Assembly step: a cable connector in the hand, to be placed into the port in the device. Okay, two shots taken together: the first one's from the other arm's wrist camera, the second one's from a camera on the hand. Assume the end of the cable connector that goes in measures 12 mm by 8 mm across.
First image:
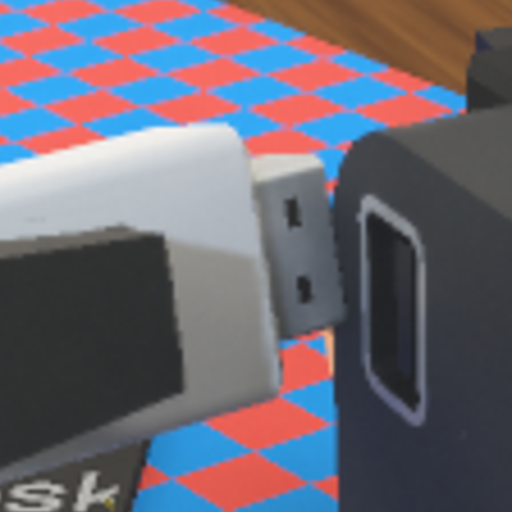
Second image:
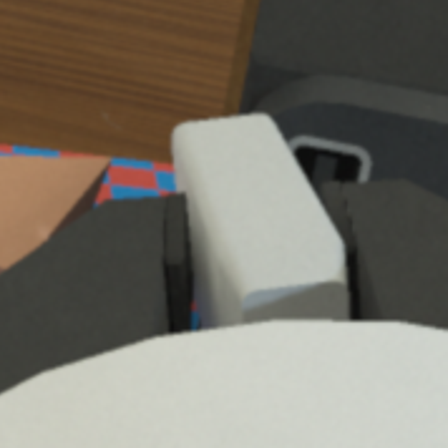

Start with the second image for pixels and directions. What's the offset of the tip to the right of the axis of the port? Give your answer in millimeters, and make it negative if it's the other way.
-12.5
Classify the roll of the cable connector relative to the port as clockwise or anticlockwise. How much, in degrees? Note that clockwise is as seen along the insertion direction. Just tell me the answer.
14° anticlockwise
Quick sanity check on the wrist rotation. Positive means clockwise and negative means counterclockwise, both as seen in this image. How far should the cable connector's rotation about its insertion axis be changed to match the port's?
14°
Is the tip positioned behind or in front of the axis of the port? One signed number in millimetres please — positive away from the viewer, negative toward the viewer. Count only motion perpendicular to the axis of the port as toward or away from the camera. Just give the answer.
-2.3
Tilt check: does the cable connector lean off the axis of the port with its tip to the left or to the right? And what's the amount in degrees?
13° left
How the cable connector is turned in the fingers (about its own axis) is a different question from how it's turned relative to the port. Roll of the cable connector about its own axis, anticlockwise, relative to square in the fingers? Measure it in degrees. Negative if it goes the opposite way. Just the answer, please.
0
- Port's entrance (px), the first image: x=393, y=311
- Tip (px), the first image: x=305, y=239
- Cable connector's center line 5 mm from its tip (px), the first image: x=248, y=254
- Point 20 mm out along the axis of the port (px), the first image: x=119, y=368
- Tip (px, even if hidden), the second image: x=217, y=170
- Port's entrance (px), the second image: x=319, y=195
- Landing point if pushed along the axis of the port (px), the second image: x=217, y=166
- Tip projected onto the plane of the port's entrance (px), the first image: x=318, y=236
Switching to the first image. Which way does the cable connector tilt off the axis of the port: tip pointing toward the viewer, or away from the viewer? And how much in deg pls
13° away
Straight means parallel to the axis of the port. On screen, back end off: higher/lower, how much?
Lower, 3°
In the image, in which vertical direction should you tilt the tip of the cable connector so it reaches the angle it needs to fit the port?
Down
